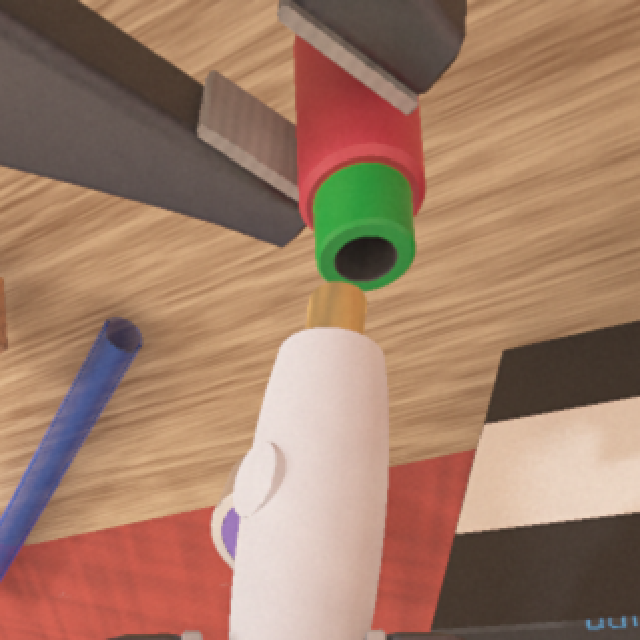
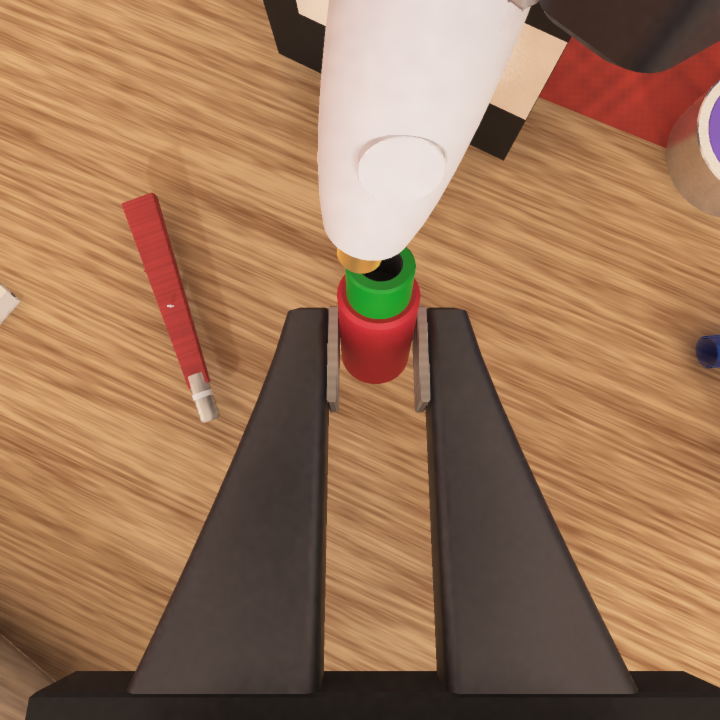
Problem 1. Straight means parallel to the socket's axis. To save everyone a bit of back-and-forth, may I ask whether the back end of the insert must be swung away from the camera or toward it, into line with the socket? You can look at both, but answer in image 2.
Away
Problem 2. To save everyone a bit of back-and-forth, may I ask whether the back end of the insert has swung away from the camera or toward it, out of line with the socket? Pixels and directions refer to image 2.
Toward
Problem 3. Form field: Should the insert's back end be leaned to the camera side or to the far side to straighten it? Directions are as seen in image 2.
The back end should be leaned 3.3° to the far side.
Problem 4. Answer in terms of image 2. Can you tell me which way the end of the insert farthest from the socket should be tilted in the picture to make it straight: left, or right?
Left
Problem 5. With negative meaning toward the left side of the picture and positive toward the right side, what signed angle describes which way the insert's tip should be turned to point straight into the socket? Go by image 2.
+9.2°
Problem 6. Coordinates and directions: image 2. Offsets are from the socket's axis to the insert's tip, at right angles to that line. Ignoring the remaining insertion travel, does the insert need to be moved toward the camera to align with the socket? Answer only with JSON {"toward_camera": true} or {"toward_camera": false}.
{"toward_camera": false}
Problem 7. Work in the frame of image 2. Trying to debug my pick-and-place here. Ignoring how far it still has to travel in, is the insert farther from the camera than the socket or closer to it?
Closer
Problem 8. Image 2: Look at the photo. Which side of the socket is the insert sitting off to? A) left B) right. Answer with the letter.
A
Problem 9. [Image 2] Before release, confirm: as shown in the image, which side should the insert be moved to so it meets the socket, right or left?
Right
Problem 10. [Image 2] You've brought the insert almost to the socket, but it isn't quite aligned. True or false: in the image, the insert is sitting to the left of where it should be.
True
